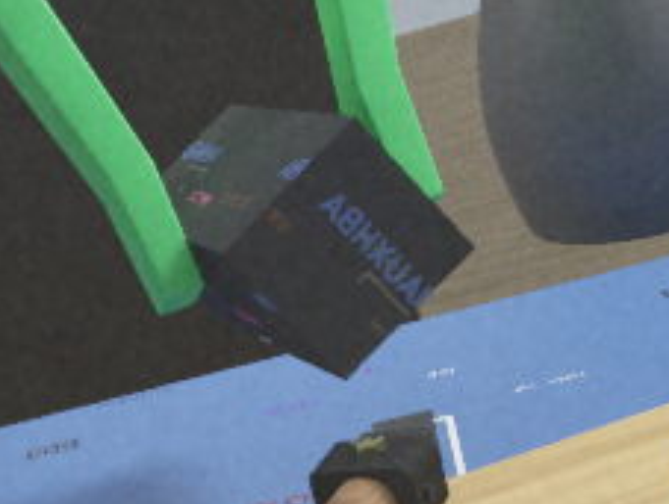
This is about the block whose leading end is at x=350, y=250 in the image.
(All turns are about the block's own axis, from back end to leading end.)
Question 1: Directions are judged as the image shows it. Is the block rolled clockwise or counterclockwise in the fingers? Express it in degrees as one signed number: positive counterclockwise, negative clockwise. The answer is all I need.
26
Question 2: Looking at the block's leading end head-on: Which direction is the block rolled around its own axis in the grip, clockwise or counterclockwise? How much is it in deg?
26 degrees counterclockwise
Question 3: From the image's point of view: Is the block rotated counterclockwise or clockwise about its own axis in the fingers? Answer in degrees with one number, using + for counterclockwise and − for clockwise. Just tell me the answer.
26
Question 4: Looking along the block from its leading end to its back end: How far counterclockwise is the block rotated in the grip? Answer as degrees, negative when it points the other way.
26
